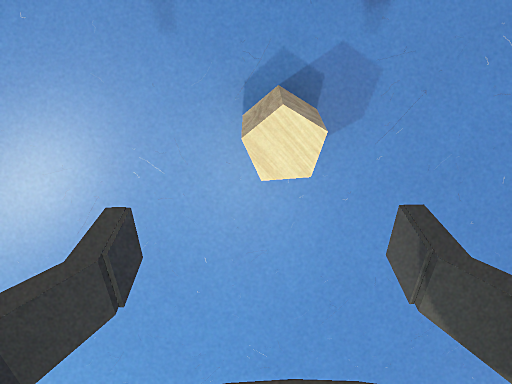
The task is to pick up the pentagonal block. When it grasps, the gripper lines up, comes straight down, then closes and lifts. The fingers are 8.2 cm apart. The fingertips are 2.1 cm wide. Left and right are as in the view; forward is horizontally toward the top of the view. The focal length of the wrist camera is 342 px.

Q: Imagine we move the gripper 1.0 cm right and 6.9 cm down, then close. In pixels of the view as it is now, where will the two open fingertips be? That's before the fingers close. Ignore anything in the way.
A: (198, 145) and (364, 143)

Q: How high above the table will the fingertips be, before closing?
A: 2.8 cm

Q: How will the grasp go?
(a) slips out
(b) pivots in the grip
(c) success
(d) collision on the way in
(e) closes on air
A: c

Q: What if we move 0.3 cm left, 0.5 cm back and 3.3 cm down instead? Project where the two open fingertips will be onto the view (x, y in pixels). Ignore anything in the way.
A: (155, 191) and (354, 189)

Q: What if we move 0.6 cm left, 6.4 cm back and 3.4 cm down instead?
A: (167, 289) and (329, 288)

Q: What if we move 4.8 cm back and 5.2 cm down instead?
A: (182, 241) and (338, 239)

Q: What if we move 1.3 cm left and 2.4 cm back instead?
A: (112, 285) and (340, 283)

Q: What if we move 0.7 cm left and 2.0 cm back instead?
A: (128, 277) and (360, 274)
